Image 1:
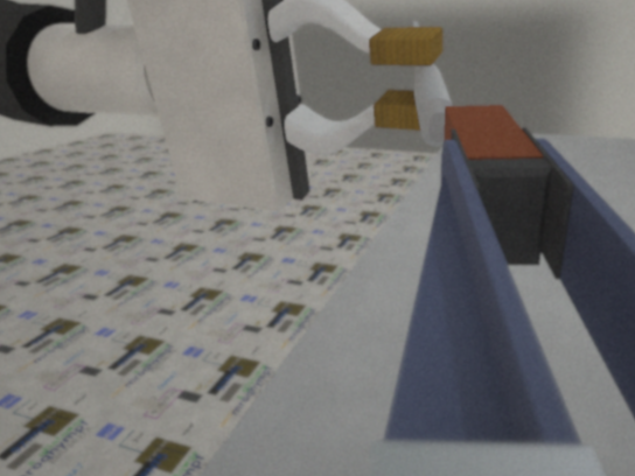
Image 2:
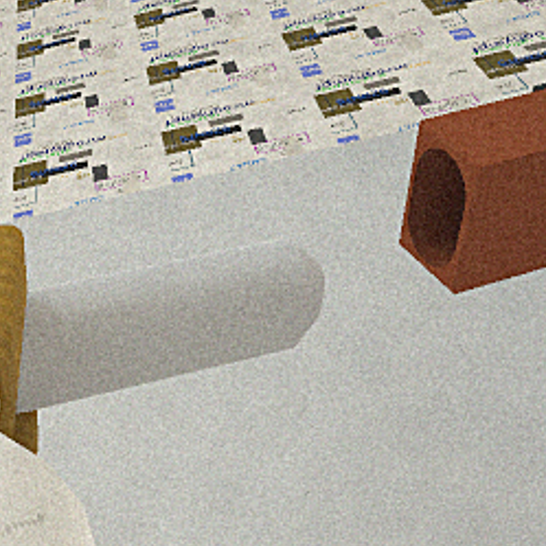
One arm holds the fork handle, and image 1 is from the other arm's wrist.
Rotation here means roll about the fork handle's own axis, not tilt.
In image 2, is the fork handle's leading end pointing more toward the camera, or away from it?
away
